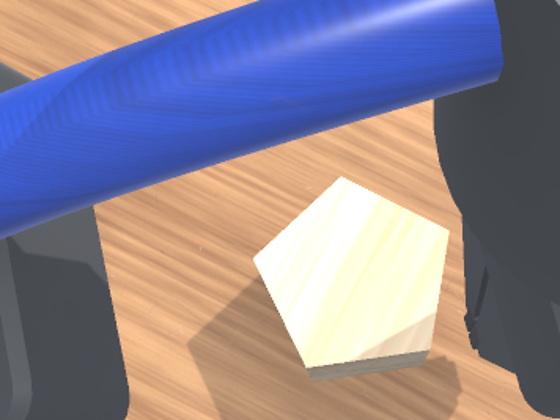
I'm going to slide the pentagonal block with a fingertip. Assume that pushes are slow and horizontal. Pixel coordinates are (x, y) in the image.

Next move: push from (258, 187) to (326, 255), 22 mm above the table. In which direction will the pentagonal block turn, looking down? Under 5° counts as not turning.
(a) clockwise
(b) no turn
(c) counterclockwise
b
